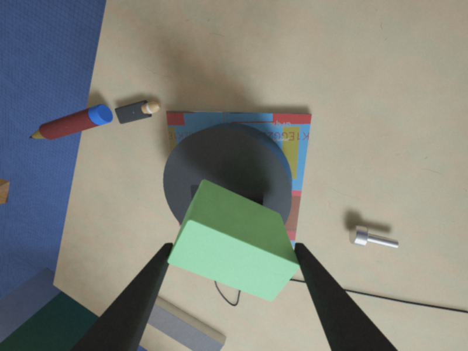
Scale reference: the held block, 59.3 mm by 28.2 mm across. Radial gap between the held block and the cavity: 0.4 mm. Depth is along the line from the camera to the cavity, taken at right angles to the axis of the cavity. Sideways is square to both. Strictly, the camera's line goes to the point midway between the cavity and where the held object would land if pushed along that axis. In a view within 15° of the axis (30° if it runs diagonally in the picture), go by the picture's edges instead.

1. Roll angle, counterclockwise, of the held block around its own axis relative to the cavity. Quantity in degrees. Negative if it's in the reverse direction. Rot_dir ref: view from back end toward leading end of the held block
-27

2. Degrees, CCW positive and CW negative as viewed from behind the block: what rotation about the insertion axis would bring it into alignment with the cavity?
27°

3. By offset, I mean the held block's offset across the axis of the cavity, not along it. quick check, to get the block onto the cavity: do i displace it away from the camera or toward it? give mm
away from the camera, 11.7 mm

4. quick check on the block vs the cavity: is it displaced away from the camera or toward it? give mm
toward the camera, 11.7 mm

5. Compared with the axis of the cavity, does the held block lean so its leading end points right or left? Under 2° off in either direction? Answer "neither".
left

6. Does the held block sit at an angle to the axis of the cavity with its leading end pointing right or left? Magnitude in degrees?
left, 14°

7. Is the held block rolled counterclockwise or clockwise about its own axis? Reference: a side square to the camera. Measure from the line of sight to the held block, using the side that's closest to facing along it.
clockwise

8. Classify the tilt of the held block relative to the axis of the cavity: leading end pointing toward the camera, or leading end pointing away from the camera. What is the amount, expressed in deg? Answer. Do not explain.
away, 7°

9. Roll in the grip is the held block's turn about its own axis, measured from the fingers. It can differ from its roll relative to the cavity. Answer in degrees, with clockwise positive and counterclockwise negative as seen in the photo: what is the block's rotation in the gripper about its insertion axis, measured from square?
+27°

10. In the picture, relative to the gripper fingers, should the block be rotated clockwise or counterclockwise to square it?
It should be rotated counterclockwise.
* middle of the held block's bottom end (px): (233, 213)
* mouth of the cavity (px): (225, 204)
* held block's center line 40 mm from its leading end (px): (233, 254)
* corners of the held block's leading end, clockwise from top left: (203, 178), (281, 214), (261, 243), (186, 211)
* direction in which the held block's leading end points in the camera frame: [0.00, -0.37, 0.93]
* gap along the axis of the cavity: 21.0 mm
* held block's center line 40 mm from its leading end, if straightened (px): (213, 252)
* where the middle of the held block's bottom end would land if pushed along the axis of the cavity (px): (241, 199)
